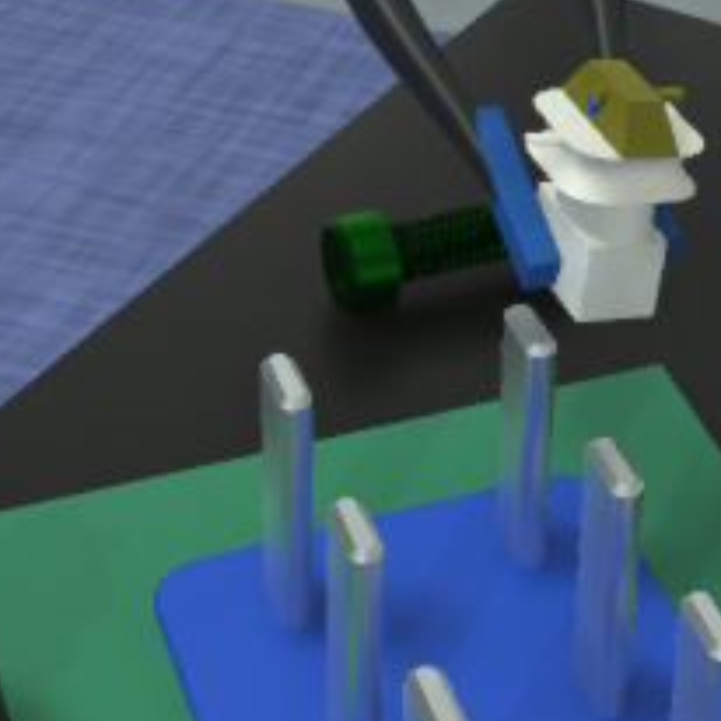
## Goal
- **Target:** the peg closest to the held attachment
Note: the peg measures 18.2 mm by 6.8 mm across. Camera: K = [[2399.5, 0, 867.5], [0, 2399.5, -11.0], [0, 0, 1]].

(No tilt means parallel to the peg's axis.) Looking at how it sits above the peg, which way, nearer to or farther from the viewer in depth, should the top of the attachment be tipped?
Toward the viewer
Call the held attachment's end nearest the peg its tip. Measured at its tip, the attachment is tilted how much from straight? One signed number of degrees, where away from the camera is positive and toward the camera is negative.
-8°
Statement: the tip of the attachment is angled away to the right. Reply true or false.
false
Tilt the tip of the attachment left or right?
Right
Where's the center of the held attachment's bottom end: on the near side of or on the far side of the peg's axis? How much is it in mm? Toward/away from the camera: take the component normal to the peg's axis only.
Far side, 10 mm
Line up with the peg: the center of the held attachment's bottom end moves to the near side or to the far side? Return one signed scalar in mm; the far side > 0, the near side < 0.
-10
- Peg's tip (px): [530, 324]
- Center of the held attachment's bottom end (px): [589, 285]
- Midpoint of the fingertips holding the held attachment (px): [603, 264]
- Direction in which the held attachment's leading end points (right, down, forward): [-0.20, 0.92, 0.33]
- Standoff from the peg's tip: 3 mm
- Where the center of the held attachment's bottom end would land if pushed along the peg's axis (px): [588, 298]
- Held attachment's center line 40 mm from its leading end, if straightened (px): [599, 123]
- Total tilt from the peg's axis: 10°
